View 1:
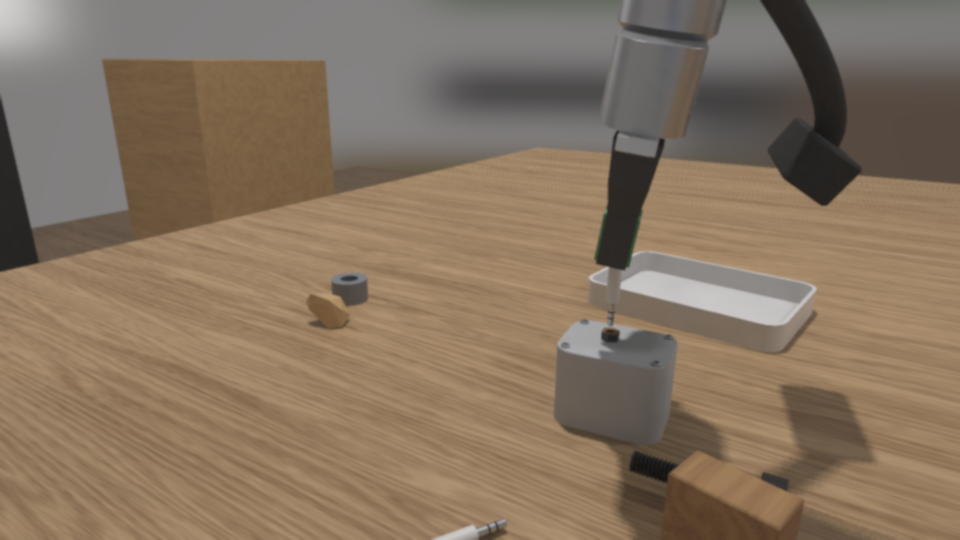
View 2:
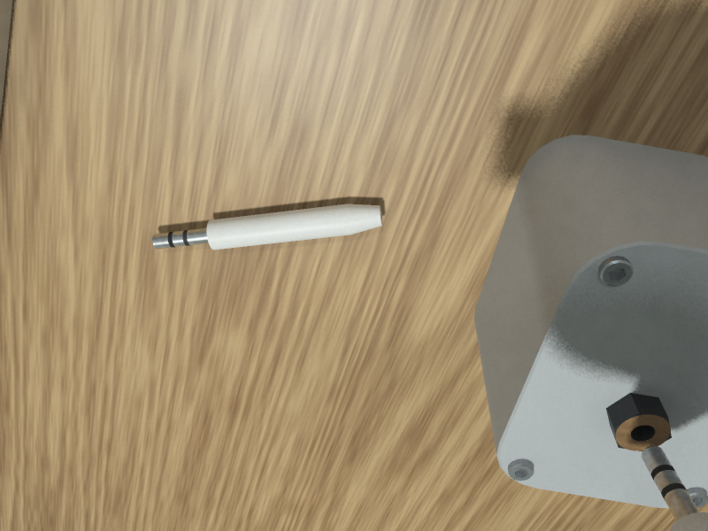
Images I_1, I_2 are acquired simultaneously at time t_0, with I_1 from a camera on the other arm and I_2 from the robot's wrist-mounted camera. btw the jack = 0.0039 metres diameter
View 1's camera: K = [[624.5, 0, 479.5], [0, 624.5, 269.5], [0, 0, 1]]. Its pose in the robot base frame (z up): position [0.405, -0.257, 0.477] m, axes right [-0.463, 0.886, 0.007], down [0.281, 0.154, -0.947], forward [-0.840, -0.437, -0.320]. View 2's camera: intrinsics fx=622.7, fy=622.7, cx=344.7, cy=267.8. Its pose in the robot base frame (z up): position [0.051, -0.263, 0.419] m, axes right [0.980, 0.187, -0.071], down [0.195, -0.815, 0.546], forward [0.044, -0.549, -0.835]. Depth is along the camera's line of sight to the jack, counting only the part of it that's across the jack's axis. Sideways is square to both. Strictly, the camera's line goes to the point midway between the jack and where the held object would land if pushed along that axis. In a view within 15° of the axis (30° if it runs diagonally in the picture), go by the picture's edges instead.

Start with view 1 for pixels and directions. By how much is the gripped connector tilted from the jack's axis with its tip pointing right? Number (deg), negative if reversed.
-0.8
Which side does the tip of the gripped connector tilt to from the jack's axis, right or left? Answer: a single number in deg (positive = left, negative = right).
+0.8
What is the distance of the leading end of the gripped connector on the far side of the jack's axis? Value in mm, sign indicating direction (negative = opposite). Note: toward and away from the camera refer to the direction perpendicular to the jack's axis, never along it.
-0.3
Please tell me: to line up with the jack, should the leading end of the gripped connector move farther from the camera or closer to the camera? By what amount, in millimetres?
Farther, 0.3 mm
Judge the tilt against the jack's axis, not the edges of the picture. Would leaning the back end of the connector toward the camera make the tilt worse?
Yes
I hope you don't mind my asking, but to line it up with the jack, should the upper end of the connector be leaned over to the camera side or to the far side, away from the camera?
Far side
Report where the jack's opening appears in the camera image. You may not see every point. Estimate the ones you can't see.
[610, 330]
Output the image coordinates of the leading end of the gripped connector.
[610, 325]
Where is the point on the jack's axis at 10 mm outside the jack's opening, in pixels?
[612, 313]
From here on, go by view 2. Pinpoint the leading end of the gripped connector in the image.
[650, 451]
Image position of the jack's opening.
[642, 433]
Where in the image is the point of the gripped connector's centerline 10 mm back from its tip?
[680, 503]
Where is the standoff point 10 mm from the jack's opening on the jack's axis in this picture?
[664, 483]
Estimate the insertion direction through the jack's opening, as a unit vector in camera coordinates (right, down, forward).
[0.07, -0.55, 0.83]
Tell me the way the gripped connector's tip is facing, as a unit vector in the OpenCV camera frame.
[-0.03, -0.53, 0.85]
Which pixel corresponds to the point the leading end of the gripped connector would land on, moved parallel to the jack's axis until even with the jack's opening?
[643, 435]
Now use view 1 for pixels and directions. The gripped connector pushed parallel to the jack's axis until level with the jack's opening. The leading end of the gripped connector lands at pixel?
[609, 331]
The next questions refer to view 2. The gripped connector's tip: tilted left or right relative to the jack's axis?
Left
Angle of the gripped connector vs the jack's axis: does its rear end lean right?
Yes
